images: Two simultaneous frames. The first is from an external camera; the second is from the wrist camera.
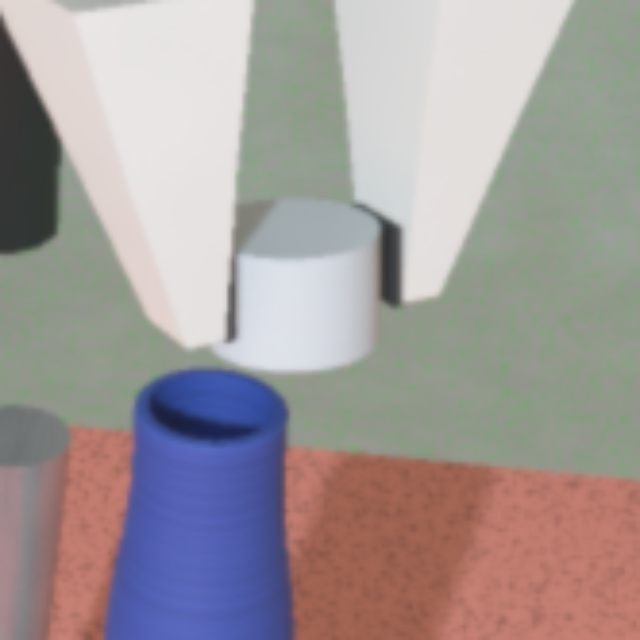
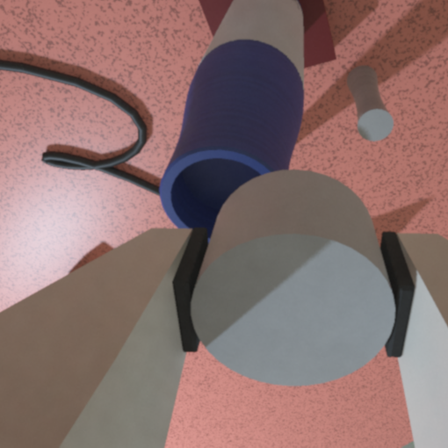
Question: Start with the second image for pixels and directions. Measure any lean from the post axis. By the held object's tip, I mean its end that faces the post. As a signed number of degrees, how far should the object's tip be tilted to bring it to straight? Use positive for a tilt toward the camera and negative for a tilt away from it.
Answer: +8.2°

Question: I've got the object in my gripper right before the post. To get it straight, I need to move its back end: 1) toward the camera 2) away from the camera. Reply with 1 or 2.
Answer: 2

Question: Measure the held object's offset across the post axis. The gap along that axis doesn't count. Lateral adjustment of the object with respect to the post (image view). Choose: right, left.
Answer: Left

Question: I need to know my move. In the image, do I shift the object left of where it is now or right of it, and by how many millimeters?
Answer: Left of it, 14 mm

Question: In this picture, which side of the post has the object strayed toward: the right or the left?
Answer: It has strayed toward the right.
